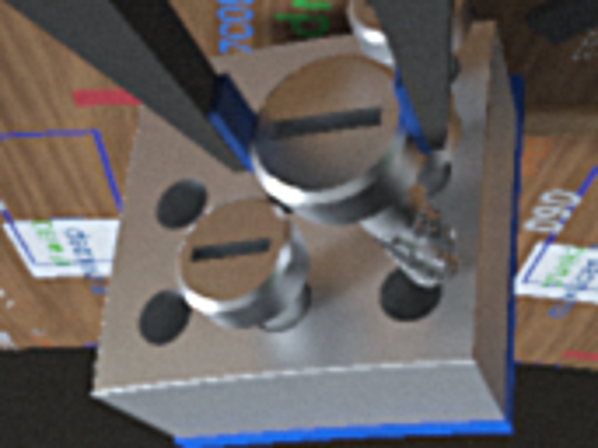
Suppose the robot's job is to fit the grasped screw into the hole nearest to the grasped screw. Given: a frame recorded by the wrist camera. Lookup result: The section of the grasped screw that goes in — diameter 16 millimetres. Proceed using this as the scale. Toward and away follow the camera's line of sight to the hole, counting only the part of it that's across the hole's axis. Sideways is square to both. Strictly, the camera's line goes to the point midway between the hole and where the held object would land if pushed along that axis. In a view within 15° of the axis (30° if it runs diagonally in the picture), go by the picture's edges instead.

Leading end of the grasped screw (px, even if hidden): (433, 257)
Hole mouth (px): (410, 292)
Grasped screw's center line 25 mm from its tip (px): (409, 227)
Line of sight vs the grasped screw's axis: 22°
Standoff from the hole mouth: 2.1 mm
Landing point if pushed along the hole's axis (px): (435, 261)
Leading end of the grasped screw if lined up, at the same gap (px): (408, 289)

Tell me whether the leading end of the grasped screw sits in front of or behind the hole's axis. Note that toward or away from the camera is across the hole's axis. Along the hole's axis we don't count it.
Behind

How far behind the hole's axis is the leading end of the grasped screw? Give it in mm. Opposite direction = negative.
4.8

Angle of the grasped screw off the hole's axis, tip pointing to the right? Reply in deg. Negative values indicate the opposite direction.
5

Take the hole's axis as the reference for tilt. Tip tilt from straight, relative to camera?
6° away from the camera.

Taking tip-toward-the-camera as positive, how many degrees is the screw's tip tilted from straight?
-6 degrees

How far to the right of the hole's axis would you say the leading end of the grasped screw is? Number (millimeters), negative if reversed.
9.5
